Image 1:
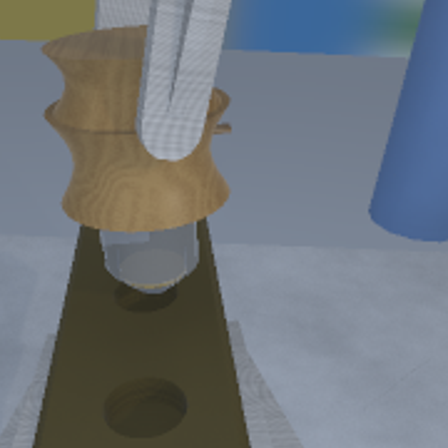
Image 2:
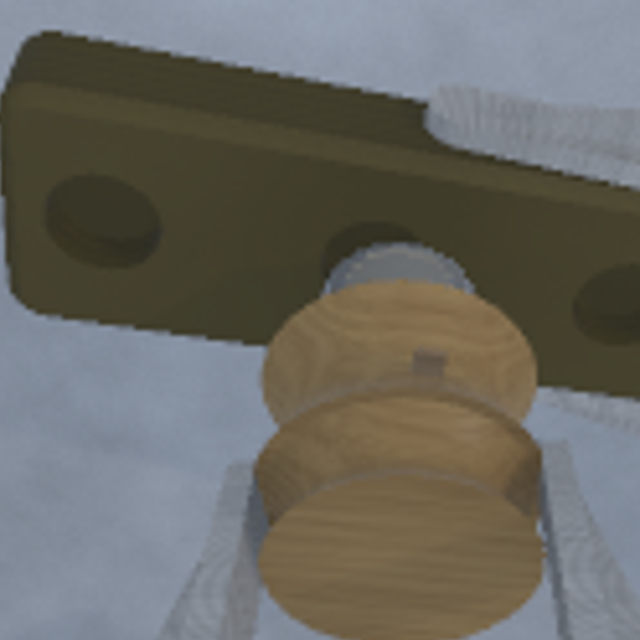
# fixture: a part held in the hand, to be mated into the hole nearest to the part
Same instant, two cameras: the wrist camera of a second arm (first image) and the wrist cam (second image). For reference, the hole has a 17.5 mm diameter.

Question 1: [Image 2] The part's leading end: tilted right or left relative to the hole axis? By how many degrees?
0°
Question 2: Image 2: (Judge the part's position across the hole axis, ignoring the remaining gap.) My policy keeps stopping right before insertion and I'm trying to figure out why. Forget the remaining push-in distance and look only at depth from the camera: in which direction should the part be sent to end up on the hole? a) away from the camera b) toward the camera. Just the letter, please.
a
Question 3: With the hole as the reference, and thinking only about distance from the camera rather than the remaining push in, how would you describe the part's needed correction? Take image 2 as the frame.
Further from the camera
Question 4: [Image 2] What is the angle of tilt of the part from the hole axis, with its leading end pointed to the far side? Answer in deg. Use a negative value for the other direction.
0
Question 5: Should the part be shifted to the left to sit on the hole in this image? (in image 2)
Yes
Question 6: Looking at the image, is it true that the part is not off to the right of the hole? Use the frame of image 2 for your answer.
No
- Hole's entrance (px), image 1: (145, 293)
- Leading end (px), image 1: (154, 286)
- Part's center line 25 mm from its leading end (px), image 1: (145, 195)
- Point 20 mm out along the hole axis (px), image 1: (138, 225)
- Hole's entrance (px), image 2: (375, 266)
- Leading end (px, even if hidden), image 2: (397, 272)
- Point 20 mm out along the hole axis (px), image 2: (375, 353)
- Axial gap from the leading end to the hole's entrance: 4 mm
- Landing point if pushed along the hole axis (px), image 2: (397, 256)
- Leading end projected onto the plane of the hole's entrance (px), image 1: (155, 299)
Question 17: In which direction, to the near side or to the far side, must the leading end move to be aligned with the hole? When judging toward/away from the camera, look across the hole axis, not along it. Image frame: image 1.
Far side
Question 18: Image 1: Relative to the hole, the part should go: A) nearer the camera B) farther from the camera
B
